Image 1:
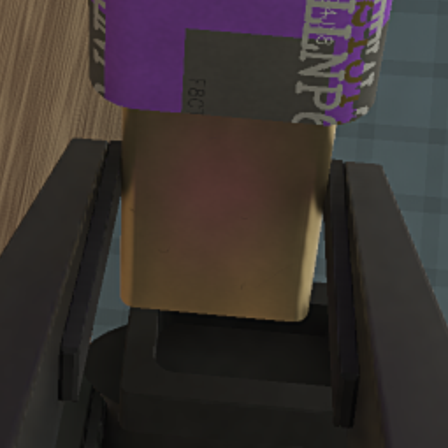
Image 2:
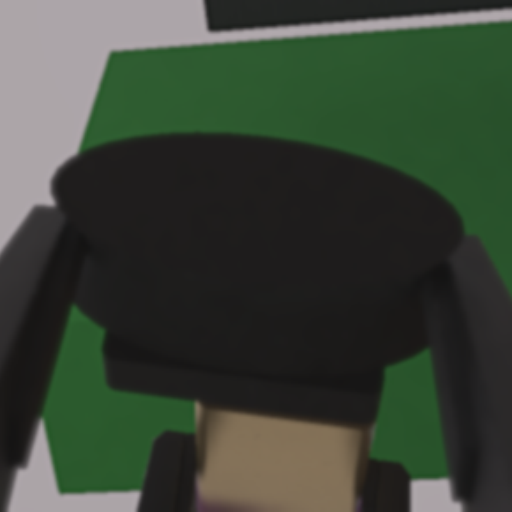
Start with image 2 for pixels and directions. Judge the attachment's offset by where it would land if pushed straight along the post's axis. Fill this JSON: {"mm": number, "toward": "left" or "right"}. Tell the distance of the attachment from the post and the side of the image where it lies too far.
{"mm": 5.5, "toward": "left"}

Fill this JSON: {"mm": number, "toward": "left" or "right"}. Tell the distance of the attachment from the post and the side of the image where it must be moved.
{"mm": 5.5, "toward": "right"}

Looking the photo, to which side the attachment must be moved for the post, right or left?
Right

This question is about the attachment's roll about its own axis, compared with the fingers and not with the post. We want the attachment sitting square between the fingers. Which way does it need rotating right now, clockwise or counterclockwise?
It needs rotating counterclockwise, by 4.1°.
